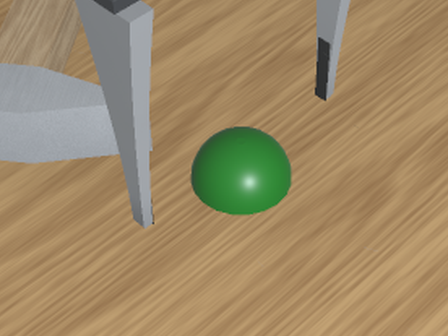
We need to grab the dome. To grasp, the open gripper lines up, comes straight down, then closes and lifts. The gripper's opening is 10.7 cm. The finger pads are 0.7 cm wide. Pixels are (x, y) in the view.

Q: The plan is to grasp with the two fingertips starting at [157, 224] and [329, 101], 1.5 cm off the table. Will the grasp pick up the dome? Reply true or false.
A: false
